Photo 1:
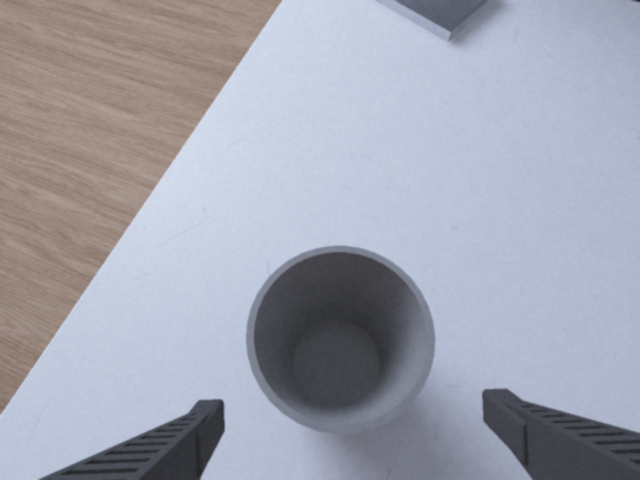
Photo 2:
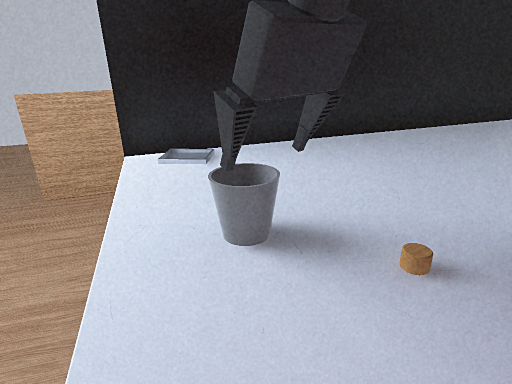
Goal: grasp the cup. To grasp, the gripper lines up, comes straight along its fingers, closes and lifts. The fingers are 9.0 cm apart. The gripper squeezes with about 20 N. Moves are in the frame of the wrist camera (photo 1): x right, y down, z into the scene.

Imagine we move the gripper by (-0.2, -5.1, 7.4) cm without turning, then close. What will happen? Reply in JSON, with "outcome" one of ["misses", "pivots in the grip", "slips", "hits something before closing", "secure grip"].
{"outcome": "slips"}

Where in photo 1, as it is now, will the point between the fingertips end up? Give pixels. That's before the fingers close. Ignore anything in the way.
(338, 256)

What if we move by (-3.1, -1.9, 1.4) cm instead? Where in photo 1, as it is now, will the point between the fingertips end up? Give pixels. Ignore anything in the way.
(269, 345)

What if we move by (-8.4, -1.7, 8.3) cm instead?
(188, 318)

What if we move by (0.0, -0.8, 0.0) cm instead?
(353, 388)

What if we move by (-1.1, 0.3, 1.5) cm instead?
(320, 404)

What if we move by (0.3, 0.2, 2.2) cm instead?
(355, 392)

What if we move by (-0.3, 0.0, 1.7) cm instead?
(341, 393)

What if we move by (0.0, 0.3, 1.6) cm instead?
(350, 401)

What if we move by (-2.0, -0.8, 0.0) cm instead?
(297, 388)
